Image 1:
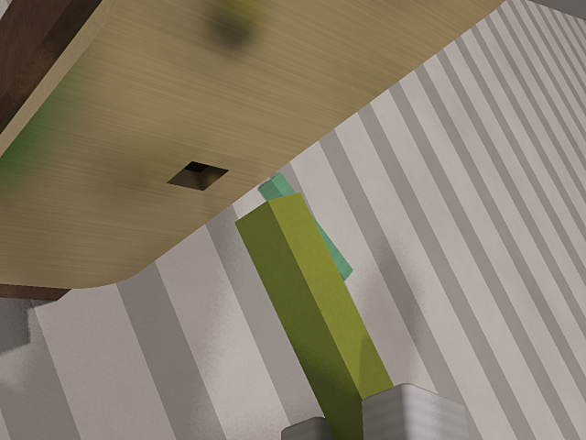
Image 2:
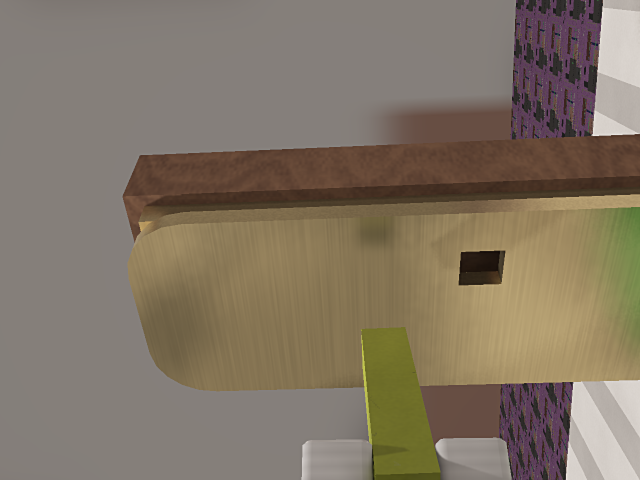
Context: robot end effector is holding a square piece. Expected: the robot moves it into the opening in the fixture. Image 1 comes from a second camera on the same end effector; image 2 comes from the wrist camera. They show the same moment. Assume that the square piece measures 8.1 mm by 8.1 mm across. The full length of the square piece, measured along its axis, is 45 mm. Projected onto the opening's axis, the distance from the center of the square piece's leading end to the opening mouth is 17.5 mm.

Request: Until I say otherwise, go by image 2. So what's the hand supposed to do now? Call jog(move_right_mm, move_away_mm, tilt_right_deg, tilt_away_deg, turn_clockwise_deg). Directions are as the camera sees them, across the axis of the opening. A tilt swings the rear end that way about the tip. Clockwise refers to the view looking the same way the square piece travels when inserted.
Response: jog(20.9, -0.7, -4, 20, 0)
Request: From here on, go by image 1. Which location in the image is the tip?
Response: (267, 207)
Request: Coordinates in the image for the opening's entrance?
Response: (197, 176)
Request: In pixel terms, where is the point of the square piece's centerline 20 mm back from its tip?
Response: (322, 323)
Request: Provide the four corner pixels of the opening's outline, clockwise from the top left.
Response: (166, 183), (191, 161), (229, 170), (203, 191)
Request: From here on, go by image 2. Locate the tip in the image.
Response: (383, 348)
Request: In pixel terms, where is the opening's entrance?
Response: (481, 268)
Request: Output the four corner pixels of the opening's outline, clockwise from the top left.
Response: (460, 251), (505, 250), (501, 284), (458, 285)
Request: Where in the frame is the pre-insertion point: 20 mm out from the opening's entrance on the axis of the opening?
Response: (499, 339)
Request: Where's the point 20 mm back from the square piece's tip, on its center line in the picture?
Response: (392, 401)
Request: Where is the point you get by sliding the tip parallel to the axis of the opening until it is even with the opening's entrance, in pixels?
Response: (379, 286)
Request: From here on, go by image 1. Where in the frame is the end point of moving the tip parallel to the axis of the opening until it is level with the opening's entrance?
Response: (248, 115)
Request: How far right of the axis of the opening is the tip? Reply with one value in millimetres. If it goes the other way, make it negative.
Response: 11
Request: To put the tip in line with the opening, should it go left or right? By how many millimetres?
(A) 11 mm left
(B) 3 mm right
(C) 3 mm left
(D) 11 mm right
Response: A
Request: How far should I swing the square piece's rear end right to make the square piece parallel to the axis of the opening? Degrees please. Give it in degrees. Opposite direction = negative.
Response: -14
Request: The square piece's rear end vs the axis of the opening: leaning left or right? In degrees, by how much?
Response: 14° right
